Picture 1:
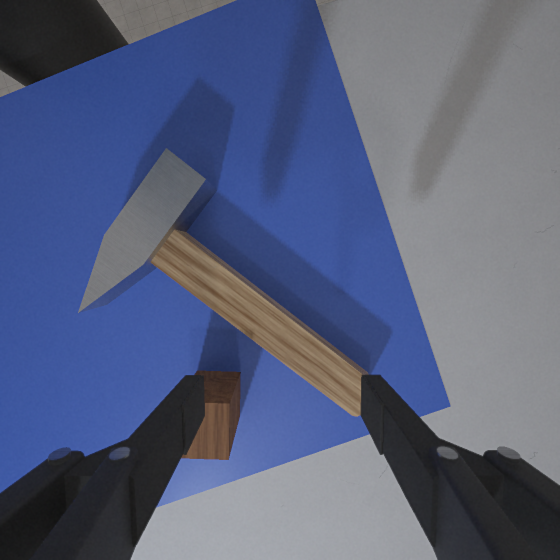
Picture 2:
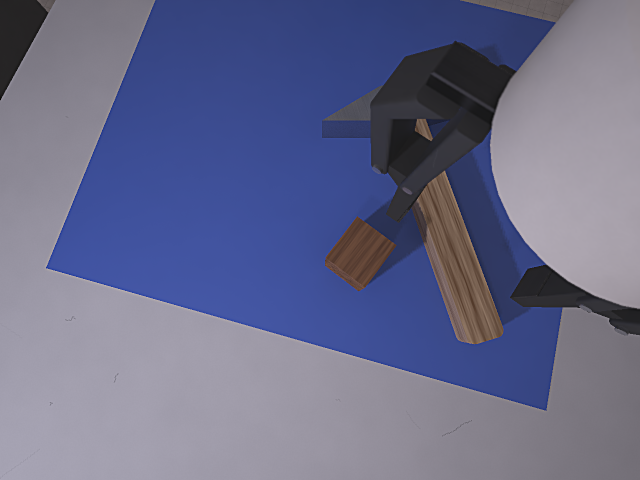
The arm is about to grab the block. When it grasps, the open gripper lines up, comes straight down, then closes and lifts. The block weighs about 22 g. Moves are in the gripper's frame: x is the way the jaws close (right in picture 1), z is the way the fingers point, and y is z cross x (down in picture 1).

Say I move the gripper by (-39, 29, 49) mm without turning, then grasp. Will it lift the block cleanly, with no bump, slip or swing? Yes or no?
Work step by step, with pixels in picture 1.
Open fingertips: (165, 401) and (275, 400)
Their height above the table: 11 mm
Way in: clear.
The fingers overlap it by 29 mm from their tips.
Width at the pads: 28 mm
Once gripped, the pads press on it head-on.
Weight: about 22 g
Center of mass: (211, 410), 1 mm horizontally from the middle of where it's gripped
The pads can hold that.
Answer: Yes
